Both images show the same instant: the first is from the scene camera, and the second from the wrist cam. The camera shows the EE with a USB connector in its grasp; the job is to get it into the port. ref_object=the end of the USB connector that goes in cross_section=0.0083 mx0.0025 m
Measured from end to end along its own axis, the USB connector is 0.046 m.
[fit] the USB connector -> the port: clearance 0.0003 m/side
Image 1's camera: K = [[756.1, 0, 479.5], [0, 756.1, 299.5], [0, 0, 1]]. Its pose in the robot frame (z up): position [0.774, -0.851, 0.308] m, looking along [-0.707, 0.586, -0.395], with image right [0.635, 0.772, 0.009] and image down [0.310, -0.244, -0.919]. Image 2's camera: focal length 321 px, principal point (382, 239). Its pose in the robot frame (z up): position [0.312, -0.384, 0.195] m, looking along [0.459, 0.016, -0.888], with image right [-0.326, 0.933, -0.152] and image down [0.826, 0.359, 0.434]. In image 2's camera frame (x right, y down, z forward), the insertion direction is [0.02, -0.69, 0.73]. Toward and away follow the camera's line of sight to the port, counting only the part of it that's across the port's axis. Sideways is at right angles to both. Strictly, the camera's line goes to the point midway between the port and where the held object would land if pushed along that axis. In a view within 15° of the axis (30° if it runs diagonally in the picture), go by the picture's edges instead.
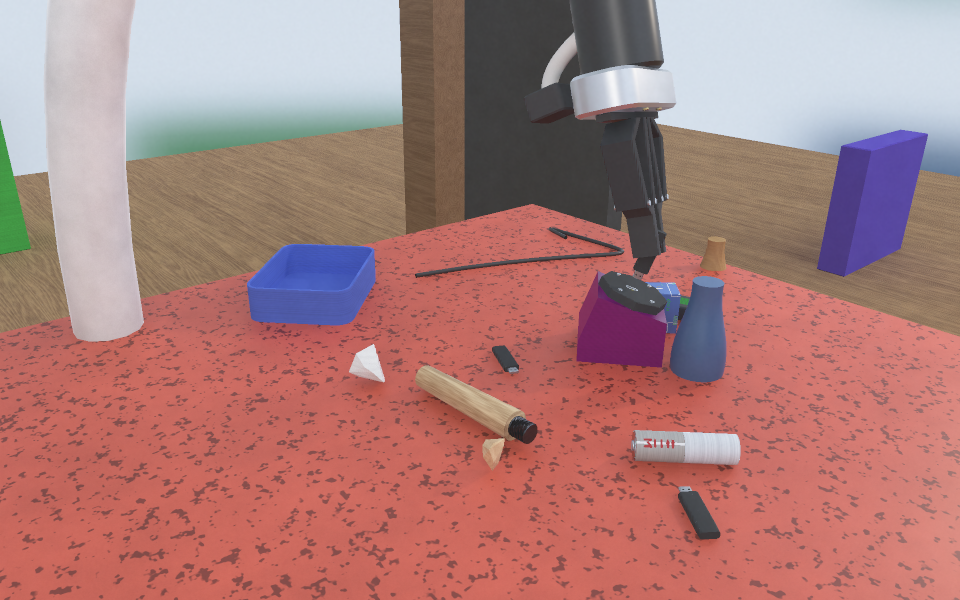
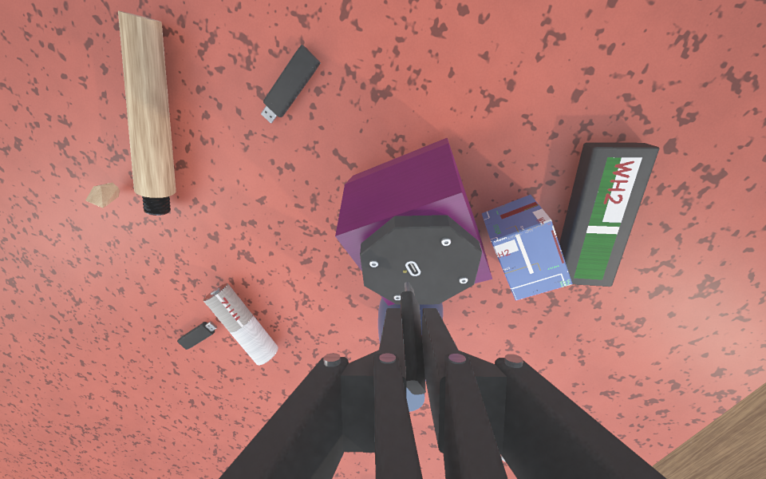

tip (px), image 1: (636, 278)
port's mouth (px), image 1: (631, 288)
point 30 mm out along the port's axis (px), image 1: (646, 258)
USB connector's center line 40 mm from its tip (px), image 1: (656, 237)
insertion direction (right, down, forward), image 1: [-0.33, 0.85, 0.41]
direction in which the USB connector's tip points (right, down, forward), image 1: [-0.33, 0.85, 0.41]
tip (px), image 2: (409, 286)
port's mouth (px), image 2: (413, 268)
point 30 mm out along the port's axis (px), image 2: (416, 322)
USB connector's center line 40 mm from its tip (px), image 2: (414, 371)
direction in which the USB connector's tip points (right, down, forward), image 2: [0.02, -0.69, 0.73]
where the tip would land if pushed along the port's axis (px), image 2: (408, 269)
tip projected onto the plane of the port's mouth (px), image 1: (631, 289)

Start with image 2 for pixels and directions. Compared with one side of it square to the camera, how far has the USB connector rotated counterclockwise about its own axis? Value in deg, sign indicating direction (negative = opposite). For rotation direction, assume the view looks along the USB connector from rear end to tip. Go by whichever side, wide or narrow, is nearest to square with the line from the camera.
17

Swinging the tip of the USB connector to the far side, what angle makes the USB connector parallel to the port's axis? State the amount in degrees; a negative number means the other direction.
0

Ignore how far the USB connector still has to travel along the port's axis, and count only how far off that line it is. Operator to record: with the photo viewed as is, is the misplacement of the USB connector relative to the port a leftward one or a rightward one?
Leftward

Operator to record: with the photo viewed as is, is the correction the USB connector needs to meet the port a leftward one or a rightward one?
Rightward

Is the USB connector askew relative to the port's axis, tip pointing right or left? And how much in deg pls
0°

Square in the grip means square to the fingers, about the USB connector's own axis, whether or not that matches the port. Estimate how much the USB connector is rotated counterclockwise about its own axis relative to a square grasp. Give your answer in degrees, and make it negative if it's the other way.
21
